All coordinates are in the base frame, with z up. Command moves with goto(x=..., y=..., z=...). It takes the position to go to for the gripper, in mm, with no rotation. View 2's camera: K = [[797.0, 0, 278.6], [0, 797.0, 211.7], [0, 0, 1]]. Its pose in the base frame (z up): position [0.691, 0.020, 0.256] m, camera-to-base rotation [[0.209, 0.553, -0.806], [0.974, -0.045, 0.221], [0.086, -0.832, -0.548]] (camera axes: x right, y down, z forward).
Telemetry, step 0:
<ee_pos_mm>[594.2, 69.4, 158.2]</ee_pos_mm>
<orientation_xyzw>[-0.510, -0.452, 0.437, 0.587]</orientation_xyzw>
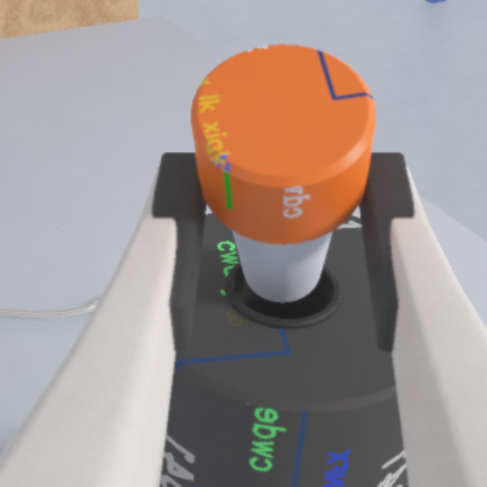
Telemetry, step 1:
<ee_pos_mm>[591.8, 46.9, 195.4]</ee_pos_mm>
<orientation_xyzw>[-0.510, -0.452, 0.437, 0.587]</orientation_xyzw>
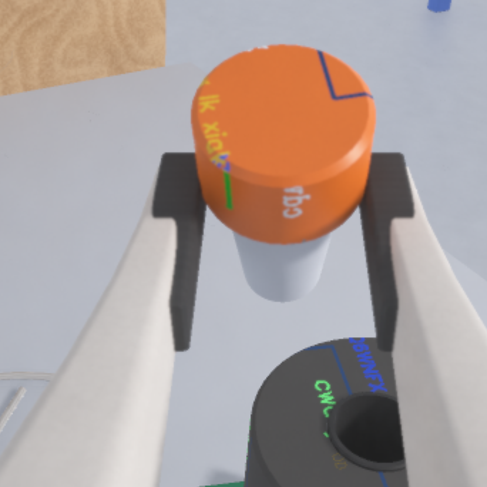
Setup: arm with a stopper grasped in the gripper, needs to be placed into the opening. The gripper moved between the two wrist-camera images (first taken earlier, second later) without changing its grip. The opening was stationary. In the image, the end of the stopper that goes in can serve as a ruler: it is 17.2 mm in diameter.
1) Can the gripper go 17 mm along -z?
goto(x=591.8, y=46.9, z=178.4)
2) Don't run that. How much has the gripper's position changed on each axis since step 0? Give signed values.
[-2.4, -22.5, 37.2]
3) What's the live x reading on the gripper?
591.8 mm
